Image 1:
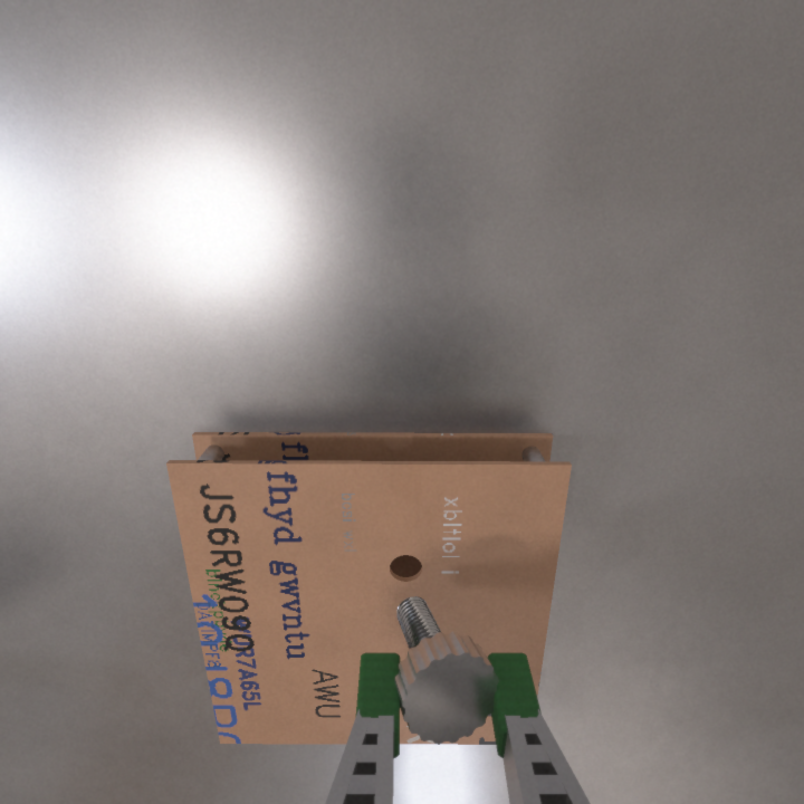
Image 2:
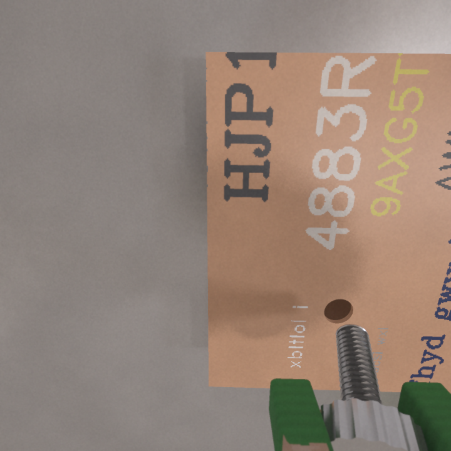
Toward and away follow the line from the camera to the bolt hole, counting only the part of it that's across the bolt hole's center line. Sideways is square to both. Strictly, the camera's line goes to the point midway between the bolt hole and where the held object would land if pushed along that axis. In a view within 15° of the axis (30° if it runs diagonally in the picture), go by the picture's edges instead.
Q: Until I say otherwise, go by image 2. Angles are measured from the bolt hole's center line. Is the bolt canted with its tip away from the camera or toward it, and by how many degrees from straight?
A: Tip toward the camera, 2°

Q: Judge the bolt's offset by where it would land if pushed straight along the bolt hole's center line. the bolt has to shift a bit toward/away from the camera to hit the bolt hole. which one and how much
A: away, 2.4 mm

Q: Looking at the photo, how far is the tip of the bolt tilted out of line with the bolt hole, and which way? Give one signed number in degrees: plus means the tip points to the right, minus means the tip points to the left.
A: 18°

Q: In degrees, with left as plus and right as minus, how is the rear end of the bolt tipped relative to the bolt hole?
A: +18°

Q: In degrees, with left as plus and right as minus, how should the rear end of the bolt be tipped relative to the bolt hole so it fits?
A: -18°
